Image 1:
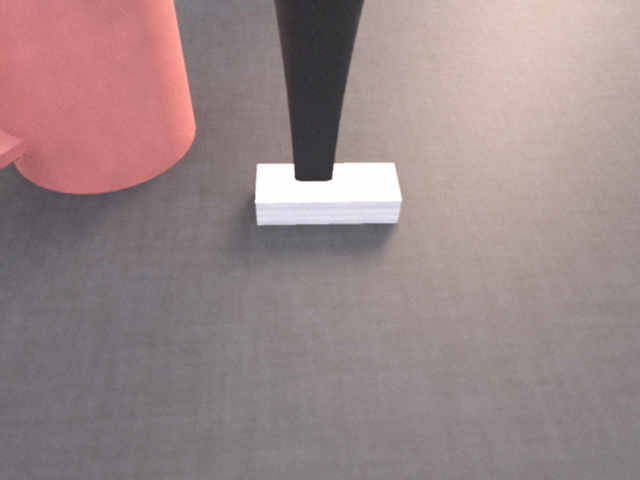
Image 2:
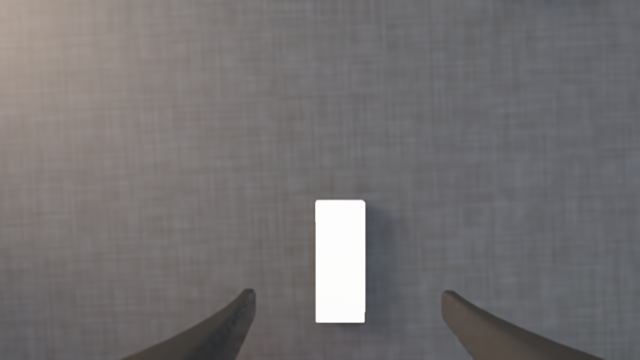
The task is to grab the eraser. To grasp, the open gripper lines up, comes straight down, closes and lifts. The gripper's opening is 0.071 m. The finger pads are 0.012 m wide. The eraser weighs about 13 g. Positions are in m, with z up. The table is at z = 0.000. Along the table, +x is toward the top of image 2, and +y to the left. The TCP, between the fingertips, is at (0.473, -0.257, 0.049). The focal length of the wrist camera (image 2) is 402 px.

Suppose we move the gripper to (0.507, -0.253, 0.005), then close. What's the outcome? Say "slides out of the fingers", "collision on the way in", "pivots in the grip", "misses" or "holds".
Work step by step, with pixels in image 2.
Open fingertips: (261, 203) and (407, 204)
Their height above the table: 0.005 m
Way in: clear.
The fingers overlap it by 0.007 m from their tips.
Width at the pads: 0.022 m
Once gripped, the pads press on it head-on.
Weight: about 13 g
Center of mass: (339, 259), 0.026 m horizontally from the middle of where it's gripped
The pads can hold that.
Answer: holds

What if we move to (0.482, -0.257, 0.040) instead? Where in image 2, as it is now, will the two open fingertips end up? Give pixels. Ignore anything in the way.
(259, 273) and (435, 274)
